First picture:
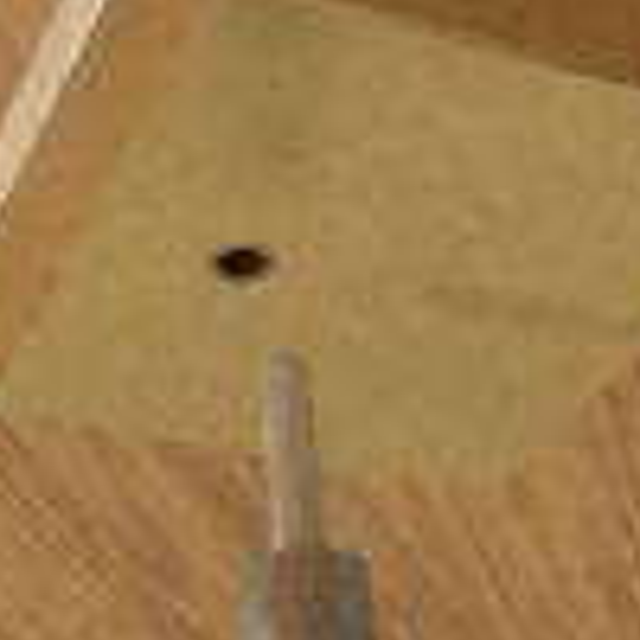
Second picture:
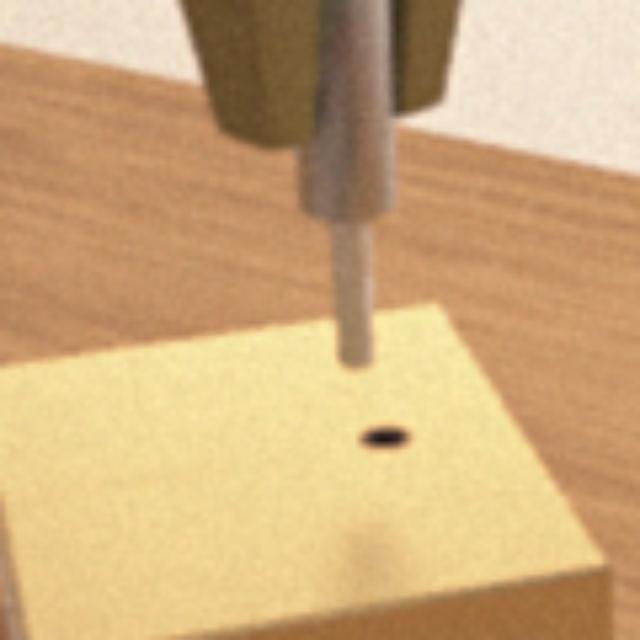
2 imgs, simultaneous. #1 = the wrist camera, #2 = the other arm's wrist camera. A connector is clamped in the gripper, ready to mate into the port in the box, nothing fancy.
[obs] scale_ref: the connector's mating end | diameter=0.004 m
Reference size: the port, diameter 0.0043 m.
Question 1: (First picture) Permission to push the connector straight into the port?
Not yet. Tilt the connector's rear end 2° to the left and 3° away from the viewer, pivoting on its leading end. Move the connector 3.0 mm to the left. Then push it straight in.
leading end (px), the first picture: (283, 362)
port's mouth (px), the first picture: (242, 263)
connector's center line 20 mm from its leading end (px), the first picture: (305, 606)
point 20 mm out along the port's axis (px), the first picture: (249, 490)
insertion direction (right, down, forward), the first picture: [-0.04, -0.73, 0.69]
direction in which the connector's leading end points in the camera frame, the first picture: [-0.07, -0.69, 0.72]
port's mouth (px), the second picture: (385, 438)
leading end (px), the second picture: (356, 365)
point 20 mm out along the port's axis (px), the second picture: (376, 259)
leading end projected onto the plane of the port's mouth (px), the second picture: (361, 446)
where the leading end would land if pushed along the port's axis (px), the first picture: (278, 262)

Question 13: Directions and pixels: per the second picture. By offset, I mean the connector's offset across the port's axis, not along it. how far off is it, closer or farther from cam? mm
closer, 1.6 mm
